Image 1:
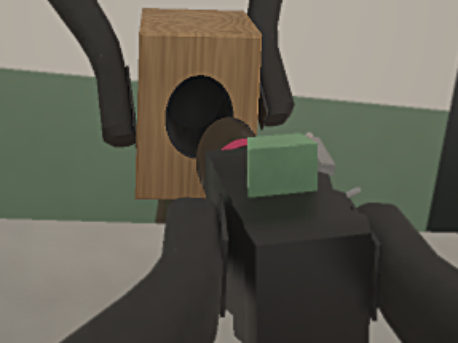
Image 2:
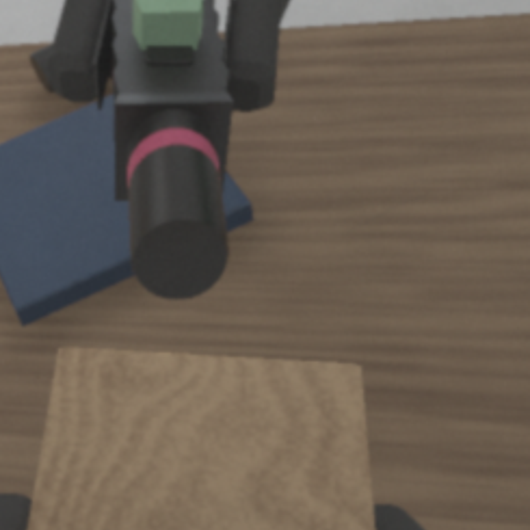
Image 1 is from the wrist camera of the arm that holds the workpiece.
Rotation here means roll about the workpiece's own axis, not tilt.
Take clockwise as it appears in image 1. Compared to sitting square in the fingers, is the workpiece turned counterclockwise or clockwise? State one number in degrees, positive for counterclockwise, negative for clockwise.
3
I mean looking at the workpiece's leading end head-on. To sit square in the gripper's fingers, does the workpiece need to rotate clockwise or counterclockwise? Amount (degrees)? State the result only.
Counterclockwise, 3 deg
